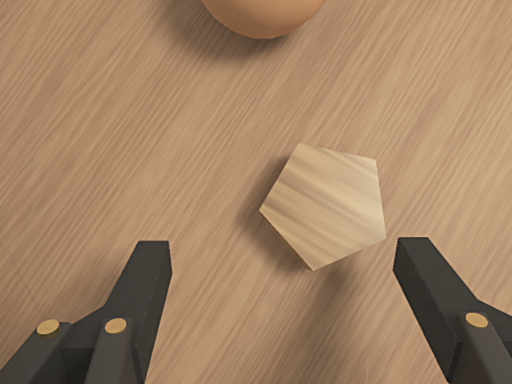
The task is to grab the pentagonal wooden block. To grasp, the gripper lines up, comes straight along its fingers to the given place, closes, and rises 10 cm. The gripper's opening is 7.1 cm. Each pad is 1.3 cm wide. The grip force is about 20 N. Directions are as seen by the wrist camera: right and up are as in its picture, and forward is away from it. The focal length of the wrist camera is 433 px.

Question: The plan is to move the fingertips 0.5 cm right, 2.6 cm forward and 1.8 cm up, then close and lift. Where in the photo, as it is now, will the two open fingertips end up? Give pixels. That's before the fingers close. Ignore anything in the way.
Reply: (198, 199) and (386, 197)

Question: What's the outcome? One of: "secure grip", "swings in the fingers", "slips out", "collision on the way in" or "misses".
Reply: secure grip

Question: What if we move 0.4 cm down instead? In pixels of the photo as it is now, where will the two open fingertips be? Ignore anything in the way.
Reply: (170, 271) and (394, 267)

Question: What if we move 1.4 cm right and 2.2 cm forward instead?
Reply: (221, 248) and (414, 246)

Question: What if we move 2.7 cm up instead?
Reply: (170, 172) and (394, 169)

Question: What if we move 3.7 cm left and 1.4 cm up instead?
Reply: (53, 212) and (278, 209)
